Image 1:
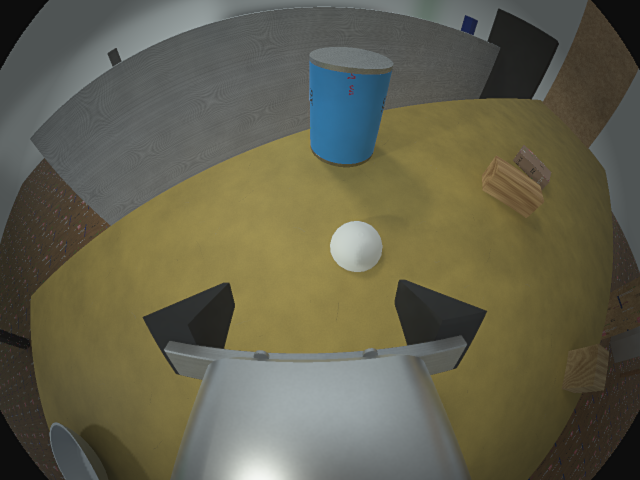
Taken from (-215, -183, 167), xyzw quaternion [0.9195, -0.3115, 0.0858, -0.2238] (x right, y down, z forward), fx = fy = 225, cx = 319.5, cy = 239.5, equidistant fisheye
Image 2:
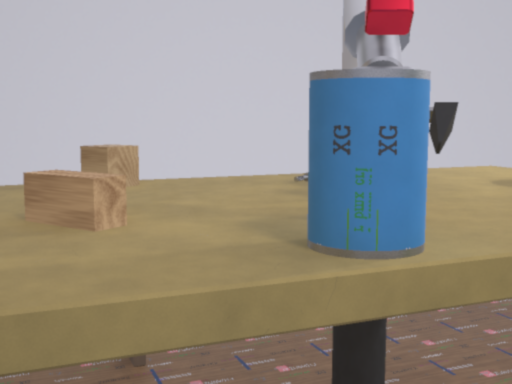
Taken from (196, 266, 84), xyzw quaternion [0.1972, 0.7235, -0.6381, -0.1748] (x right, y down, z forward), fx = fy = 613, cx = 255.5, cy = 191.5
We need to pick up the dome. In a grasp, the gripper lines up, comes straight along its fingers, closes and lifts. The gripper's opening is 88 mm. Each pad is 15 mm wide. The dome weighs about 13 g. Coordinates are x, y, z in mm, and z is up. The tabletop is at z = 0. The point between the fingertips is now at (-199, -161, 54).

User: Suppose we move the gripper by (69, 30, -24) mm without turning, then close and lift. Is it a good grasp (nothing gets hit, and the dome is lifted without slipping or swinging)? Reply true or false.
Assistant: false

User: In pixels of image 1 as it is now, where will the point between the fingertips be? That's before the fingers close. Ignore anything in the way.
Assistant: (363, 214)

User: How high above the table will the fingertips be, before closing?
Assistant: 30 mm
